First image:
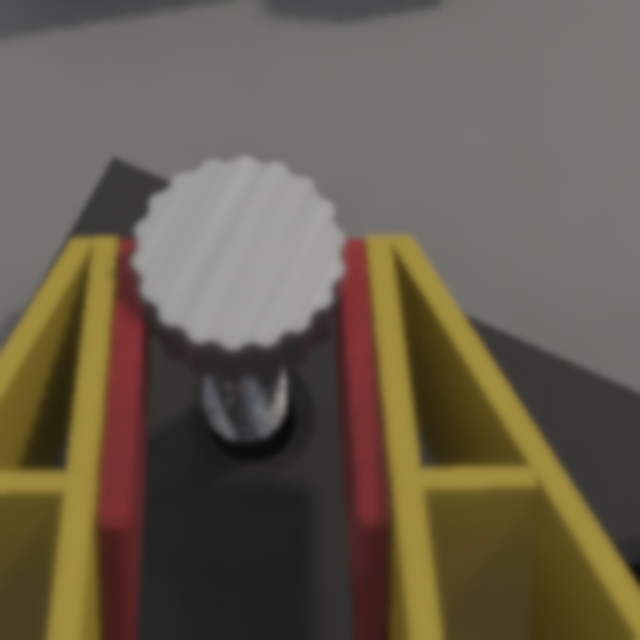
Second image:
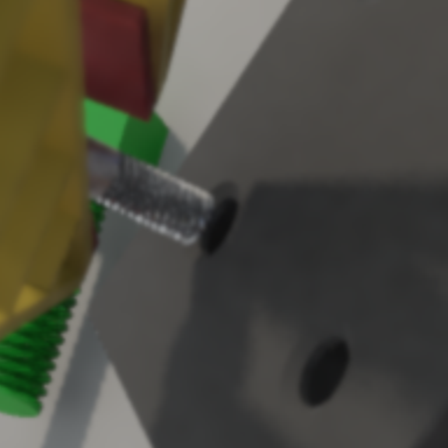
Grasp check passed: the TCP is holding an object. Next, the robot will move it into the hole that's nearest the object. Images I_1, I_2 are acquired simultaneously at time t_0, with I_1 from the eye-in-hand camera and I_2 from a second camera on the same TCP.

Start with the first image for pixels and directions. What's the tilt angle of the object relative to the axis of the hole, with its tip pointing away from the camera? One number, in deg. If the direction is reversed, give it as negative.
-4
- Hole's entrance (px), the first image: [251, 414]
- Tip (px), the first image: [245, 406]
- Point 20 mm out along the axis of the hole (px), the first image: [251, 313]
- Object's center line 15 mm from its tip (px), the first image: [242, 318]
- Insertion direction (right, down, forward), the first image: [0.00, 0.59, 0.81]
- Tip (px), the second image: [198, 219]
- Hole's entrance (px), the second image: [211, 222]
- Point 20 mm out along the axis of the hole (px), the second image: [55, 138]
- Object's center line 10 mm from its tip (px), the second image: [118, 180]
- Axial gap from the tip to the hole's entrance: 2 mm
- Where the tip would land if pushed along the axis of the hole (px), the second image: [209, 226]
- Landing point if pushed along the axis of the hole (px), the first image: [245, 413]
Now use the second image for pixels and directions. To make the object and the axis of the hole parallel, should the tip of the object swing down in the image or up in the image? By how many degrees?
2° down
